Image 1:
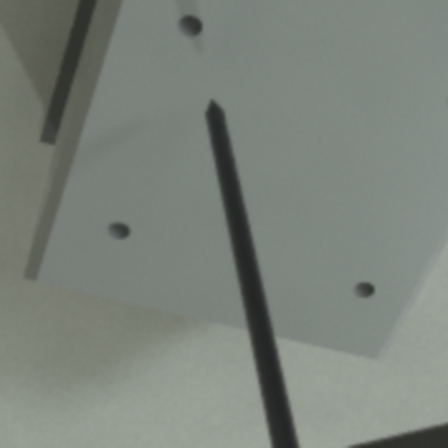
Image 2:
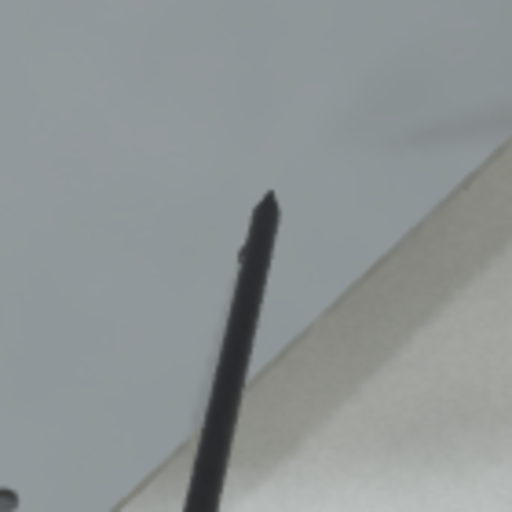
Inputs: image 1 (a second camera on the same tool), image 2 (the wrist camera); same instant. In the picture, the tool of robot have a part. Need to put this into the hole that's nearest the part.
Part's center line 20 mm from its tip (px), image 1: [235, 213]
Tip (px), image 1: [211, 100]
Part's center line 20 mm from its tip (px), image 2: [232, 367]
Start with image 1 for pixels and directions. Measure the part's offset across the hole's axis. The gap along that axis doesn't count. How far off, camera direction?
6.5 mm too far from the camera.
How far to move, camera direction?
6.5 mm toward the camera.
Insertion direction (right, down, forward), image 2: [0.00, -0.50, 0.87]
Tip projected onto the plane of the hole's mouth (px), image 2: [267, 170]
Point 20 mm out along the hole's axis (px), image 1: [173, 157]
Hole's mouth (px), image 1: [190, 26]
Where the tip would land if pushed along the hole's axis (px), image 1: [213, 81]
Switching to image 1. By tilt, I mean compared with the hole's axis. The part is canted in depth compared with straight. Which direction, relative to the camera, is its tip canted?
Away from the camera
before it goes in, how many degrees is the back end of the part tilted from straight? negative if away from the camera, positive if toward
+9°
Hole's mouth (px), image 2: [254, 256]
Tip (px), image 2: [271, 191]
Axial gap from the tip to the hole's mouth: 3.0 mm
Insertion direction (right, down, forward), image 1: [-0.02, -0.59, 0.81]
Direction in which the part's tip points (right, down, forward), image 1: [-0.19, -0.47, 0.86]
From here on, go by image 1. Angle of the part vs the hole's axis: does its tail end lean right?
Yes
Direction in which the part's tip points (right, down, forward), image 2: [0.20, -0.54, 0.81]
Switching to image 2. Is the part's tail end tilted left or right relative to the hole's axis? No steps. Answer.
Left
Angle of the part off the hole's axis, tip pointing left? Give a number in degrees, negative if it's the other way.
-12
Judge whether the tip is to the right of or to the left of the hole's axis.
Right
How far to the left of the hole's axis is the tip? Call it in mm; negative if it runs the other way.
-2.0
